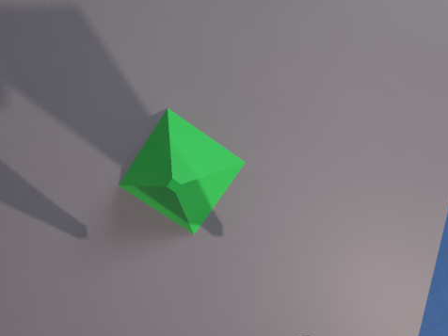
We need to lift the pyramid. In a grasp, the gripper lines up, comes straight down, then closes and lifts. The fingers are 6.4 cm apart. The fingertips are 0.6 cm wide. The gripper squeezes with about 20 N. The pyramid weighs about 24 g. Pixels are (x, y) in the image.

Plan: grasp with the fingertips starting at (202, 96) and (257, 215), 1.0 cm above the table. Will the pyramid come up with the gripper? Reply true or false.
false
